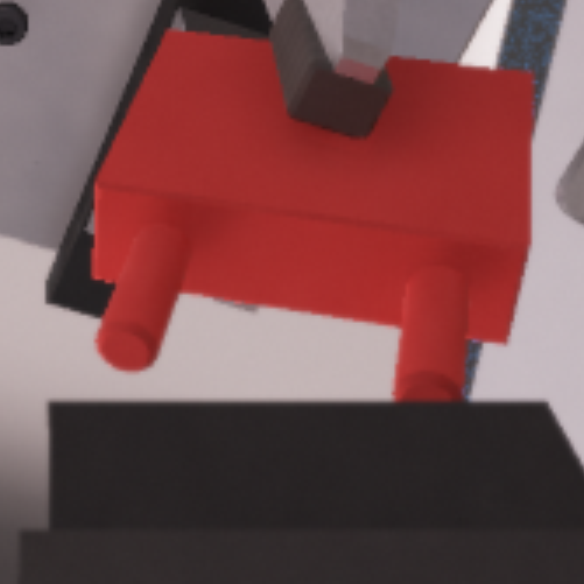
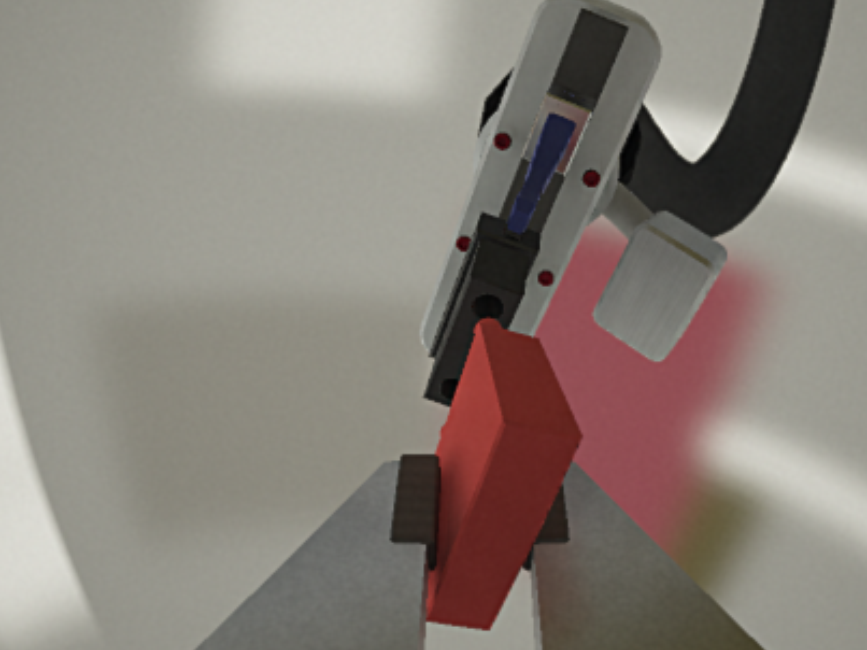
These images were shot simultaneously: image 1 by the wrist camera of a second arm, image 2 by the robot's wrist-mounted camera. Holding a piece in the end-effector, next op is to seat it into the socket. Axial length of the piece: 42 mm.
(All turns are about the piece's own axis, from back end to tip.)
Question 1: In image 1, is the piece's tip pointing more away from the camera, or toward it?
Toward
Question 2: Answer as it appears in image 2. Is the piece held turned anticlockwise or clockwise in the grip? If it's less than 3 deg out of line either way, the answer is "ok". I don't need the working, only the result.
Clockwise
